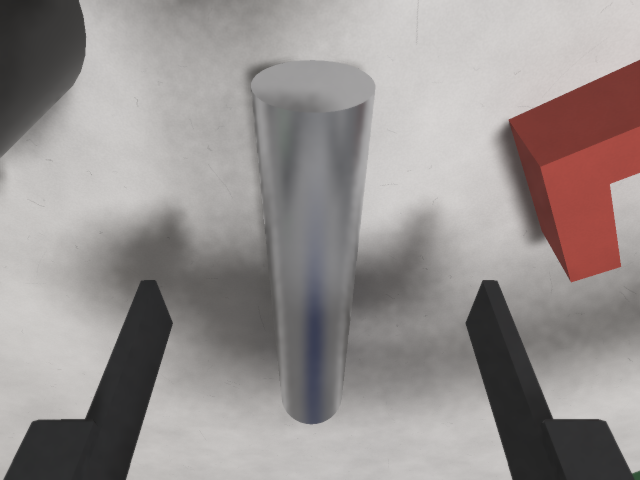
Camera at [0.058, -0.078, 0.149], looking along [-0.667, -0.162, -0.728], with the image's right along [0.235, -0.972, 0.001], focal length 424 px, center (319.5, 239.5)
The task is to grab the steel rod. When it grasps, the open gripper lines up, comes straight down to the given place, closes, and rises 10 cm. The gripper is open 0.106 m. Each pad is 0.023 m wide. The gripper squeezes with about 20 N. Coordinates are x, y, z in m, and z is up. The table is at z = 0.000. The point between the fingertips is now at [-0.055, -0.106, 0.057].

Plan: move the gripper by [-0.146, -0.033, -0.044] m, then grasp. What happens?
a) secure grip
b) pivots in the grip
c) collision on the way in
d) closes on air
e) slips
b

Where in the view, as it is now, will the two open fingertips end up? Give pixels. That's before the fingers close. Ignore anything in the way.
[236, 390] and [396, 390]

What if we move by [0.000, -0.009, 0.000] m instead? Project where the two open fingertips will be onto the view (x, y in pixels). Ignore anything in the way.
[192, 304] and [496, 304]

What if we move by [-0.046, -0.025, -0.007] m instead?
[230, 360] and [471, 360]

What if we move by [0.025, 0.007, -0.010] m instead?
[150, 226] and [481, 227]
